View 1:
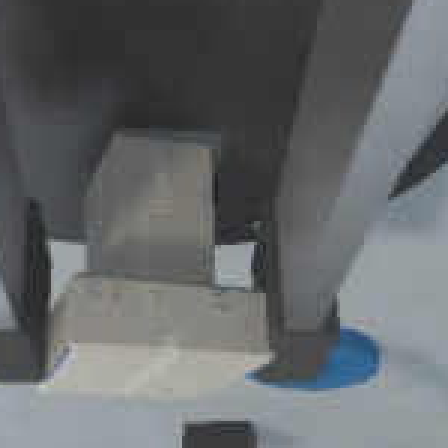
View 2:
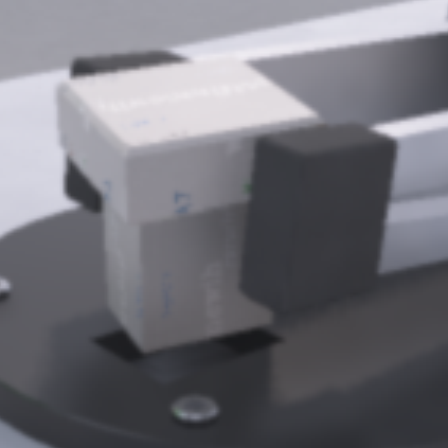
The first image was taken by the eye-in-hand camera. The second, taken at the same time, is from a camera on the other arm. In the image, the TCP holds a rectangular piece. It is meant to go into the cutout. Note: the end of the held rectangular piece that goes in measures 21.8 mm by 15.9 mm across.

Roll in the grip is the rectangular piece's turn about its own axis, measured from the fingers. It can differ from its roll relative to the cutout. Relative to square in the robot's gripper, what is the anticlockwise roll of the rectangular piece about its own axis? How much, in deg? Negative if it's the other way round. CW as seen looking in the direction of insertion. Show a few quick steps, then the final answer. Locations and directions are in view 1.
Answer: Across its leading end, its midline runs from (99, 165) to (188, 175)
Square in the fingers, that would run from (97, 171) to (191, 170)
So it's rolled about 16° clockwise
Answer: -16

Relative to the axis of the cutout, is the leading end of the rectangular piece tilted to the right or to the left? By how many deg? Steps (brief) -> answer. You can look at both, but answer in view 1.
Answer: Leading end at (144, 170)
30 mm back along its center line: (146, 336)
If it were straight, that would be at (134, 330)
The difference has a component of 11.8 px to the right
At about 6.31 px/mm, that's 11.8 / 6.31 = 1.9 mm
Its tail end leans asin(1.9 / 30) = 4° that way, so its leading end points to the left
Answer: Left, 4°

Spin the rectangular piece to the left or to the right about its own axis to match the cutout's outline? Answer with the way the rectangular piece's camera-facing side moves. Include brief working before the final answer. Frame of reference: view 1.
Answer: Across its leading end, its midline runs from (99, 165) to (188, 175)
Matched to the cutout, that would run from (97, 171) to (191, 170)
So it's rolled about 16° to the right
Answer: Left

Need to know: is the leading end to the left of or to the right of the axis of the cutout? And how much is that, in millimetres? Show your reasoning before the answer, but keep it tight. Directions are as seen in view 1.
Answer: Leading end at (144, 170), cutout at (166, 170)
Gap along the axis ≈ 2.2 mm
Pushed straight in, it lands at (145, 159)
Its miss has a component of 22.3 px to the left
Scale that way ≈ 5.79 px/mm
Offset = 22.3 / 5.79 = 3.9 mm
Answer: Left, 3.9 mm

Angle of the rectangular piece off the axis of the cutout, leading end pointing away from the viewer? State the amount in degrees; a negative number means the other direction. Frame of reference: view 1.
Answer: -6

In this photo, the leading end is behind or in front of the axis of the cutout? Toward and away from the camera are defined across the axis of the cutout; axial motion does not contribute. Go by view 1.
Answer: In front

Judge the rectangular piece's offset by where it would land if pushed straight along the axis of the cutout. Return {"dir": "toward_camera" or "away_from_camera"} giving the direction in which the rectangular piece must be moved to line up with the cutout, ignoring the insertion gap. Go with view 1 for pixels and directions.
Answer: {"dir": "away_from_camera"}

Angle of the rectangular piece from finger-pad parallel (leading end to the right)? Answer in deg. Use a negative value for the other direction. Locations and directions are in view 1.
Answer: -1
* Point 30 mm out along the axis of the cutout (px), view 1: (159, 326)
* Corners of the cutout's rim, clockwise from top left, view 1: (109, 128), (226, 133), (216, 208), (115, 203)
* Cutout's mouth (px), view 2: (188, 340)
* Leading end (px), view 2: (189, 314)
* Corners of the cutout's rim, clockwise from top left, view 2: (88, 339), (209, 302), (286, 340), (163, 383)
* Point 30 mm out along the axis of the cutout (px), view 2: (193, 157)
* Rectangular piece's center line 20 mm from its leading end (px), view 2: (187, 201)
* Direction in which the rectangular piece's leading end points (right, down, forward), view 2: [0.00, 0.89, 0.46]
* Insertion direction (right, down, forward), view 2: [-0.04, 0.93, 0.36]
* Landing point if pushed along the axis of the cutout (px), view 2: (189, 326)
